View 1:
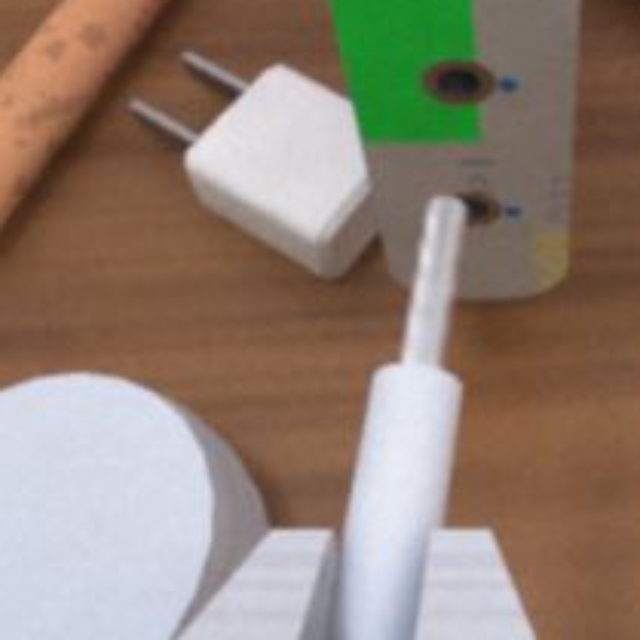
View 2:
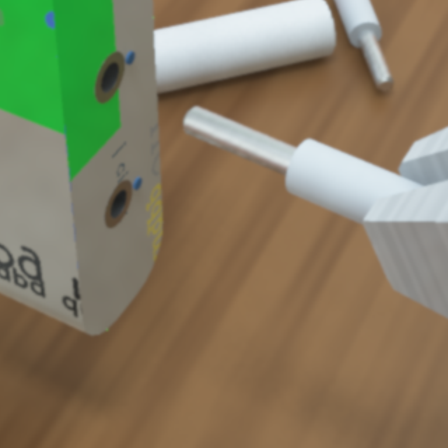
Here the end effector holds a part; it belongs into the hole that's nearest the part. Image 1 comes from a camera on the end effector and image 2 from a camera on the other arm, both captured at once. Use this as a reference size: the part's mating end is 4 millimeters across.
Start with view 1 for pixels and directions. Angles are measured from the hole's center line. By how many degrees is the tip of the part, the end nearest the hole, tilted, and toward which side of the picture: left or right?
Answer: 5° to the right
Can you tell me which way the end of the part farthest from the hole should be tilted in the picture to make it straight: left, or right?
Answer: Right
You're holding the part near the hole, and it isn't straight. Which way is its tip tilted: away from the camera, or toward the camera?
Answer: away
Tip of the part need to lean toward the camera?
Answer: Yes
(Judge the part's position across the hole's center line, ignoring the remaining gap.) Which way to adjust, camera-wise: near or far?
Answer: Near.
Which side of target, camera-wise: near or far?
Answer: Far.
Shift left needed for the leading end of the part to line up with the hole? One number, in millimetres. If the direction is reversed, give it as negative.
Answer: -0.4
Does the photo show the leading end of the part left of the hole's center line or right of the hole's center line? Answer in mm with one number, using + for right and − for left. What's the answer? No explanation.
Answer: -0.4
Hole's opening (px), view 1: [458, 82]
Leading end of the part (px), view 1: [447, 203]
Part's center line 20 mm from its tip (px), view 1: [414, 406]
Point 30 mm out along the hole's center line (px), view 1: [442, 365]
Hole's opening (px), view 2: [109, 77]
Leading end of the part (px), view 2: [189, 118]
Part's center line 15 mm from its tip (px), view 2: [281, 157]
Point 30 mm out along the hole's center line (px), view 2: [300, 148]
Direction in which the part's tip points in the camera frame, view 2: [-0.82, -0.29, 0.50]
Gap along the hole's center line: 13.3 mm
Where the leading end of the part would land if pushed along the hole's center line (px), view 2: [108, 88]
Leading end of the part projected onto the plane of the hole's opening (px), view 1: [454, 92]
